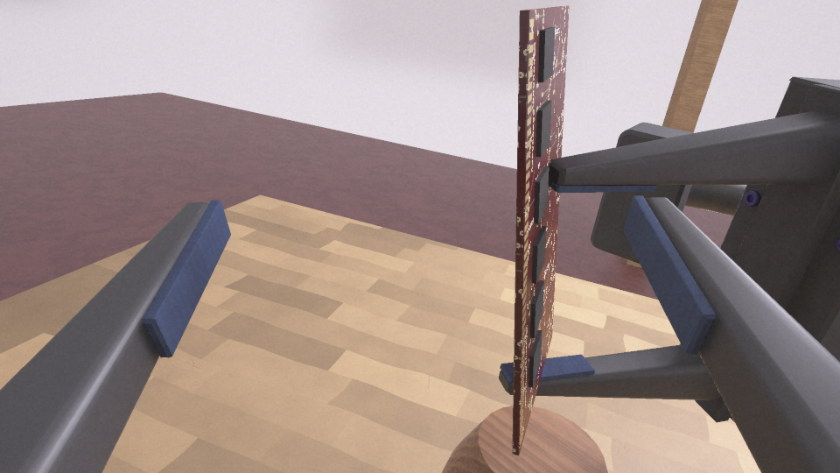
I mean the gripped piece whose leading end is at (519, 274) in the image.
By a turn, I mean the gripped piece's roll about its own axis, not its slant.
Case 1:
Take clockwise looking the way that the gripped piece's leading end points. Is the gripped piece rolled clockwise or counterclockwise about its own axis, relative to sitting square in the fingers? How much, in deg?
Clockwise, 10.0°

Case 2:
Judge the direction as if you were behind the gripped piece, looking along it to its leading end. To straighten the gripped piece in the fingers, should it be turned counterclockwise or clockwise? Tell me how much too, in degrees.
Counterclockwise, 10.0°

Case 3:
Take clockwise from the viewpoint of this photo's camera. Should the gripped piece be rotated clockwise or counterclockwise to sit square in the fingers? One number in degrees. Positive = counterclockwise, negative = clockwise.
-10.0

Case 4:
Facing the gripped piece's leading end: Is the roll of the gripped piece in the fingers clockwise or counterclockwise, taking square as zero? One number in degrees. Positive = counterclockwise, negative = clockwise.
10.0
